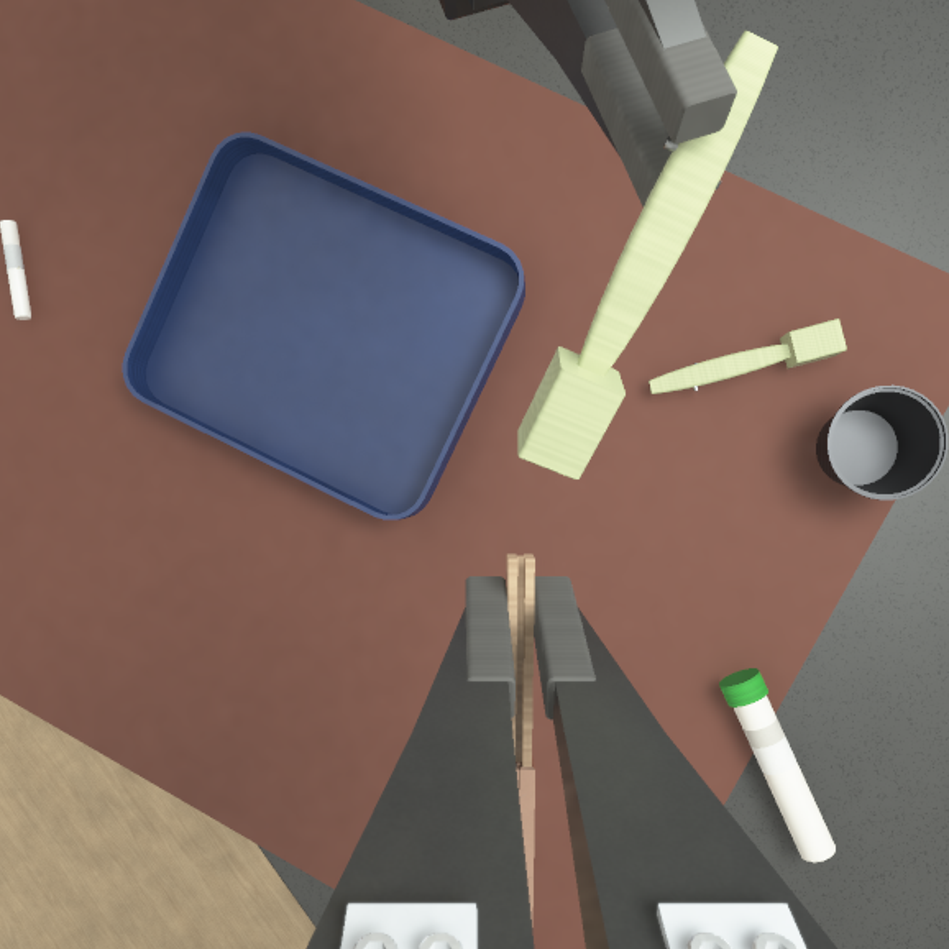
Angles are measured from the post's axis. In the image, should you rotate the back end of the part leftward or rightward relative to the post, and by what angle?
Leftward, 23.8°
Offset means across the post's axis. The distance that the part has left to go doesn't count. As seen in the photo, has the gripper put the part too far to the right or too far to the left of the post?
It has put it too far to the right.
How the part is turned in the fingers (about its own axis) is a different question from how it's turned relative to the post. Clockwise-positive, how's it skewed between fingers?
-20.5°
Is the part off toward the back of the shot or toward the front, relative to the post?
Toward the back
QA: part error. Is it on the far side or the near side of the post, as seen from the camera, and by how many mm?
Far side, 8.8 mm
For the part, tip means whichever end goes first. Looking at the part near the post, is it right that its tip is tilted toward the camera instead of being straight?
No
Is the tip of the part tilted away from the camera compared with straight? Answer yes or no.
yes
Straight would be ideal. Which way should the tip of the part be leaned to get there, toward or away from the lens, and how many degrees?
Toward the lens, 20.8°
